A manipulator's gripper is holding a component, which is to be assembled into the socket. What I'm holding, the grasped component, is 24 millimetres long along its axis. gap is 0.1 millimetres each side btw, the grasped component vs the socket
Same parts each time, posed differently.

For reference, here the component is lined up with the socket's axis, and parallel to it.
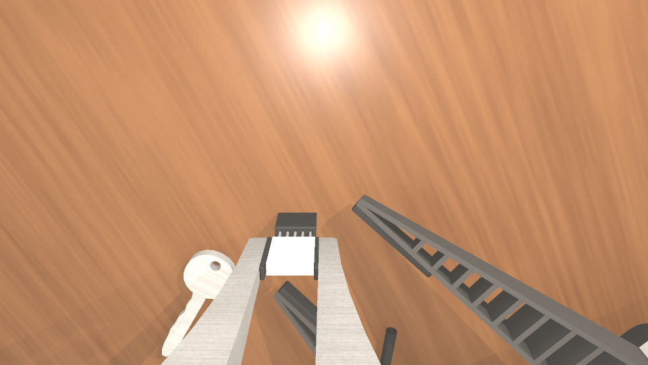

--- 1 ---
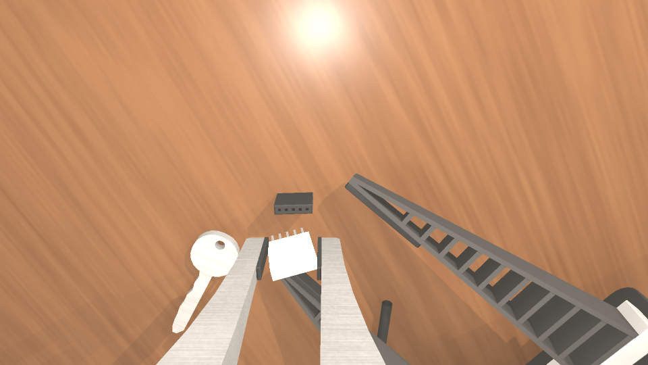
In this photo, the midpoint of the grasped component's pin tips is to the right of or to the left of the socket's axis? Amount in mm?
0.7 mm left
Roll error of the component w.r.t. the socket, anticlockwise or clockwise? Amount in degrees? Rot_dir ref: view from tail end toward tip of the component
10 deg anticlockwise
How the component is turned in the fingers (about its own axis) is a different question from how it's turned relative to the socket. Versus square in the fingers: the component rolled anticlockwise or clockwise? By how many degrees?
11 deg anticlockwise
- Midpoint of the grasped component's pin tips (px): [287, 232]
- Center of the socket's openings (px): [293, 209]
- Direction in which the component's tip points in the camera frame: [-0.18, -0.33, 0.93]

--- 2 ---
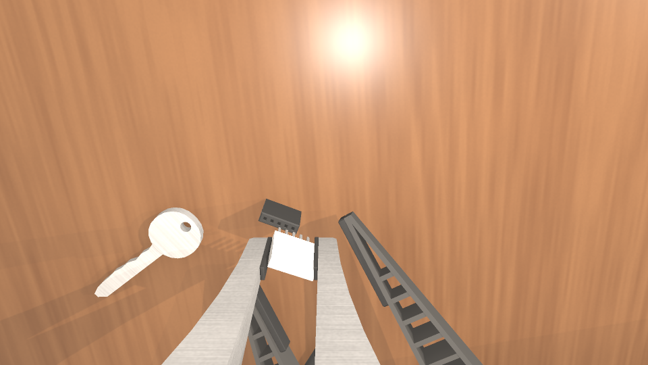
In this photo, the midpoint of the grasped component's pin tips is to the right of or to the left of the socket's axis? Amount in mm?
5.5 mm right
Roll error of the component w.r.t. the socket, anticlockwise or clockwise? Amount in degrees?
0 deg
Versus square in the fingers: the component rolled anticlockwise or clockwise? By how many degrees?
22 deg clockwise
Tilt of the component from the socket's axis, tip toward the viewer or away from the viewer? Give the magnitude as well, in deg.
2 deg away
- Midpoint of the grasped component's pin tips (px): [293, 233]
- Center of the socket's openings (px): [278, 223]
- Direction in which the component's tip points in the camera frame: [-0.05, -0.31, 0.95]

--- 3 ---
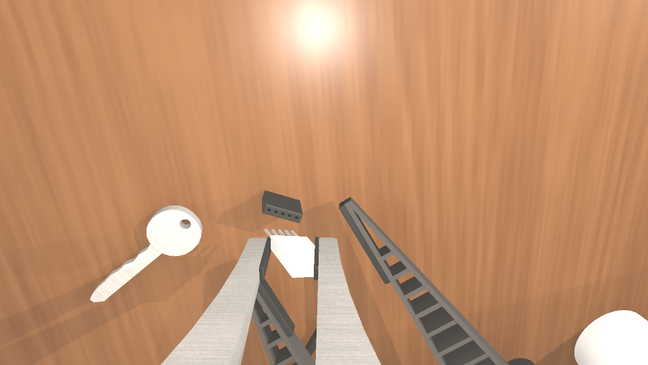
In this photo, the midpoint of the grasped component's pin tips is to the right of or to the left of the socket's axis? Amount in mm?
1.9 mm left
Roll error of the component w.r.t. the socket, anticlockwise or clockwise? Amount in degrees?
1 deg anticlockwise
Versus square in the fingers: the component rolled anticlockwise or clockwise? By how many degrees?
23 deg clockwise
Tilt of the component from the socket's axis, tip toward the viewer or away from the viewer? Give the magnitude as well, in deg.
8 deg toward
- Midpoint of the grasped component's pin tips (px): [279, 230]
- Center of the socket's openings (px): [282, 214]
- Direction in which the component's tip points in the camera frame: [-0.51, -0.42, 0.75]

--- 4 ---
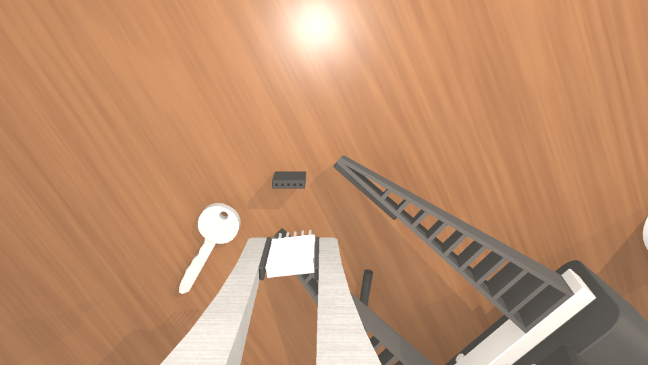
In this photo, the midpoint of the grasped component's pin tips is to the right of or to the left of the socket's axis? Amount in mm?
5.8 mm right
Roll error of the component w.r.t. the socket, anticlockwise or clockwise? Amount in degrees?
7 deg anticlockwise
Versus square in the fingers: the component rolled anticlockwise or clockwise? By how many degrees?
7 deg anticlockwise
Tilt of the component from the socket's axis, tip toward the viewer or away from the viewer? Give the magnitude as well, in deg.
0 deg
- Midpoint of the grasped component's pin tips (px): [295, 232]
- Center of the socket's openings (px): [288, 184]
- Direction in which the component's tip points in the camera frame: [0.00, -0.33, 0.94]

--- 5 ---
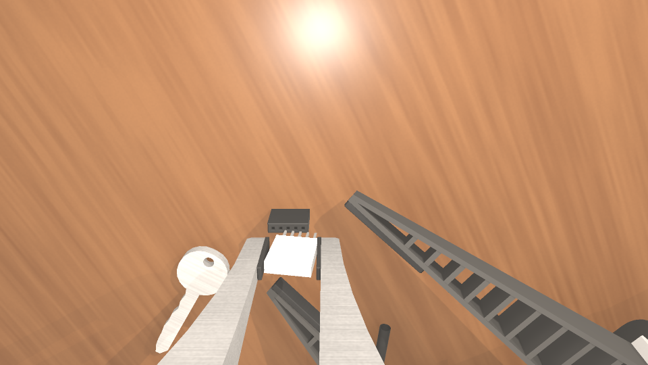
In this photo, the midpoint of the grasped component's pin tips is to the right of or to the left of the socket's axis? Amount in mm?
4.4 mm right
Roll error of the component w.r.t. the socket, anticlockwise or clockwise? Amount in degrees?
2 deg clockwise
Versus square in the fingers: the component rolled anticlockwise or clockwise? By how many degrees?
2 deg clockwise
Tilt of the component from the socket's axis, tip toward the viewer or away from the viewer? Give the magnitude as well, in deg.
1 deg toward
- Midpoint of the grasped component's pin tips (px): [300, 232]
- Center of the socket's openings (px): [288, 228]
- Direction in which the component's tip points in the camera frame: [0.11, -0.33, 0.94]

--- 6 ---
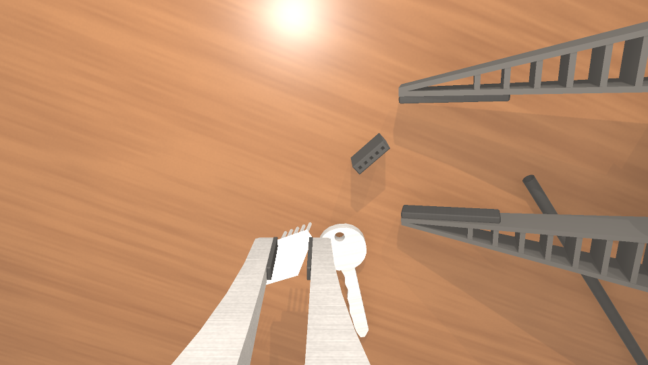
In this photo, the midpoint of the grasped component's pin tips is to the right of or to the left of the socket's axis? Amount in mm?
26.0 mm left
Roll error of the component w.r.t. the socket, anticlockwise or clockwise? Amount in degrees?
14 deg clockwise
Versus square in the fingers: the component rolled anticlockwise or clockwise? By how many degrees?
31 deg anticlockwise
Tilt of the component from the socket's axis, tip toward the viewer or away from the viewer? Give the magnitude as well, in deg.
12 deg toward
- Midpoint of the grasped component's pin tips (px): [297, 227]
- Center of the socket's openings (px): [371, 158]
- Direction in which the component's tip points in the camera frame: [0.22, -0.50, 0.83]

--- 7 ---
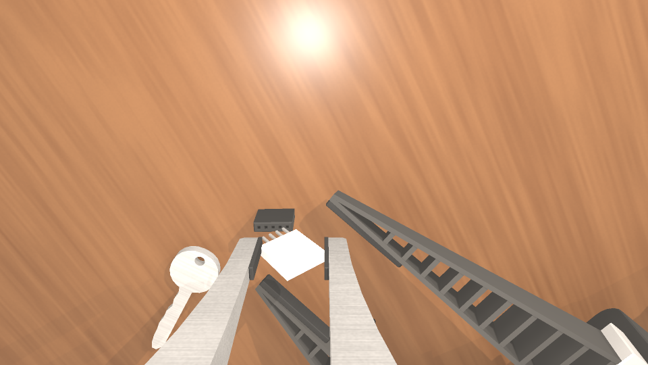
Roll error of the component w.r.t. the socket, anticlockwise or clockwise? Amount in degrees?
8 deg anticlockwise
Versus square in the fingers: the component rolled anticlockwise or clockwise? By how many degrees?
9 deg anticlockwise
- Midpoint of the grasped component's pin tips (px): [269, 234]
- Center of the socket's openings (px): [272, 227]
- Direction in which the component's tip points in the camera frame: [-0.55, -0.28, 0.79]
